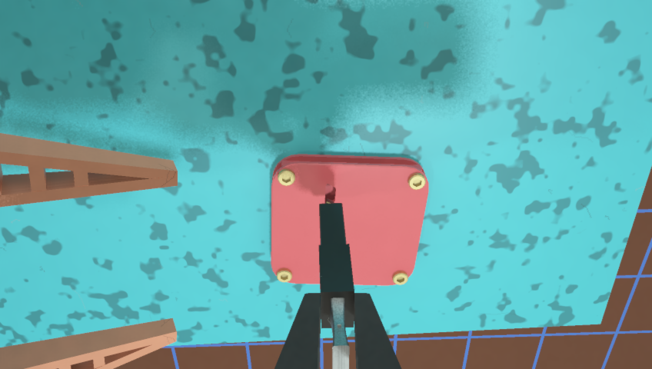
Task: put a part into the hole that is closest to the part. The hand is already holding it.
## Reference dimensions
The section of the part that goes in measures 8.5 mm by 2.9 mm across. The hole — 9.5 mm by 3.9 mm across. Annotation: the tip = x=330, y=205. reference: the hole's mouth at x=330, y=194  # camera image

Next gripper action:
Swing the part's back end 2 degrees nearer to the camera, pivoting on its tip. Turn it 4 degrees clockwise, as seen from its back end. Shift the part 1 mm further from the camera. Then guide it straight in.
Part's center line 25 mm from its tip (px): x=333, y=251
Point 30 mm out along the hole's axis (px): x=334, y=244
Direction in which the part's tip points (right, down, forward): [-0.02, -0.55, 0.83]
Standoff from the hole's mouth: 9 mm
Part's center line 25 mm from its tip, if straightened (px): x=333, y=248
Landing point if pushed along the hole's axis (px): x=329, y=191
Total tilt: 2 degrees
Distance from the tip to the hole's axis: 1 mm
